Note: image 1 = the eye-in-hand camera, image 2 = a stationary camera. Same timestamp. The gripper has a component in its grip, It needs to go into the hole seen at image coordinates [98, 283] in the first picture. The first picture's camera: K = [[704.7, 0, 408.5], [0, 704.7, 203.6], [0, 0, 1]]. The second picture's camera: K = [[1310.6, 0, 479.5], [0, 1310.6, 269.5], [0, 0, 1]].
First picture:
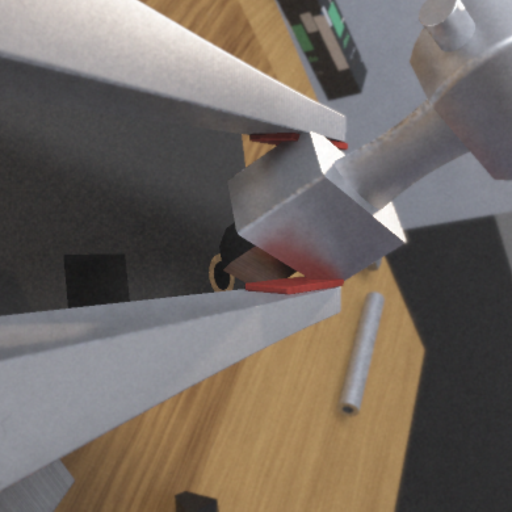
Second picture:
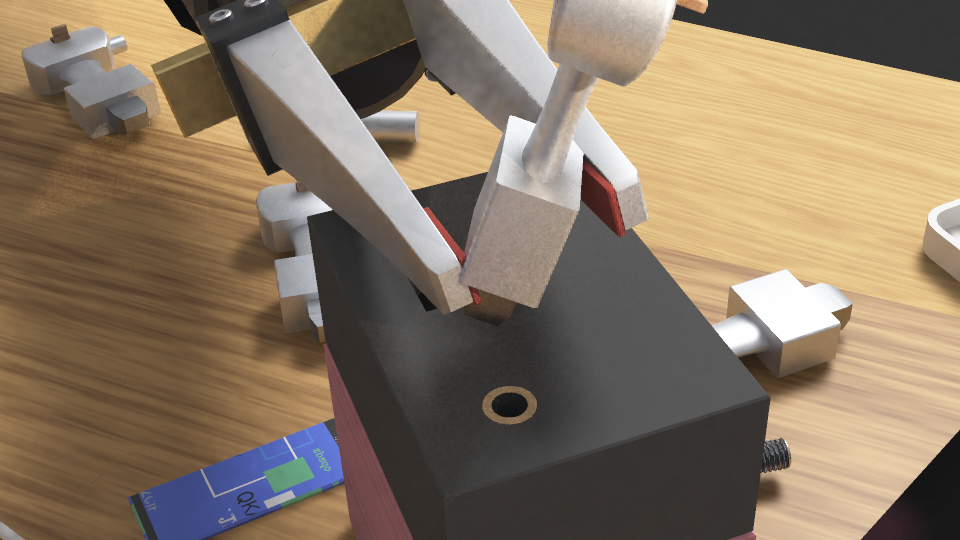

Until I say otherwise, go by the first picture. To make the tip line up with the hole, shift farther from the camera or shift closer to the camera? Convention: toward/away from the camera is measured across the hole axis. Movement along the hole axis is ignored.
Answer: Closer
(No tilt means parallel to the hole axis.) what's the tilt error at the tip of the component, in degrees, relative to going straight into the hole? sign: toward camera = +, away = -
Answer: +2.4°
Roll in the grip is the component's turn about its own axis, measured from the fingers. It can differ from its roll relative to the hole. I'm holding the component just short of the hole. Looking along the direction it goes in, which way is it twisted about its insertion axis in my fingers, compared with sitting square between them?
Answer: Clockwise
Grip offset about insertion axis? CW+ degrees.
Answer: +30.7°
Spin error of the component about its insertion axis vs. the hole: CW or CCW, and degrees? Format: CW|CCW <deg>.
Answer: CW 27.8
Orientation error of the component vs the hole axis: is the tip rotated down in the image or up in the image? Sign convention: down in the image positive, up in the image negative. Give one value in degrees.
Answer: 22.2
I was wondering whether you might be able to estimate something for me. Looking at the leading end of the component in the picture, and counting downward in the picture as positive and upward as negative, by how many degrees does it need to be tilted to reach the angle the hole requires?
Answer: -22.2°
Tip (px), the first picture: (236, 267)
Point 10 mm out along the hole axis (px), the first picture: (148, 275)
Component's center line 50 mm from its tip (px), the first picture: (454, 122)
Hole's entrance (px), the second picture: (438, 283)
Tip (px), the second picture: (483, 307)
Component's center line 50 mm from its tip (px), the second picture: (589, 44)
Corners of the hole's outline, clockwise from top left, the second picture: (402, 269), (451, 256), (476, 298), (426, 311)
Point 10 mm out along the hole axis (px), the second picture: (435, 241)
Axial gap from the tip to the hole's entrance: 12 mm
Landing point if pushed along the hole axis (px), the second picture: (486, 358)
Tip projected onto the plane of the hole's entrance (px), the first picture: (185, 275)
